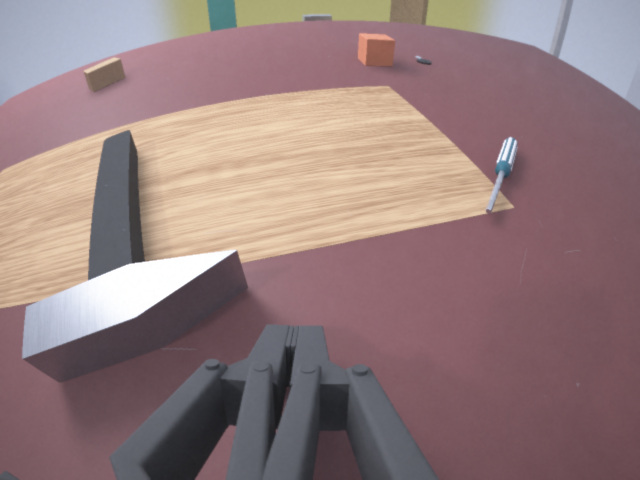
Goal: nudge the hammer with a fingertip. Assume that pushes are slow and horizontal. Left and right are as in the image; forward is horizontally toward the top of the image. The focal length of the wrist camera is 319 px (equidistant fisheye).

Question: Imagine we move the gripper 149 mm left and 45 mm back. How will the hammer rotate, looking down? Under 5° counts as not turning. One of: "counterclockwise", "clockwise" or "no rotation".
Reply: no rotation

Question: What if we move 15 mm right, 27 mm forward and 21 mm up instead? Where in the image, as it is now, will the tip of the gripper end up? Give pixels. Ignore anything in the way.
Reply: (331, 263)
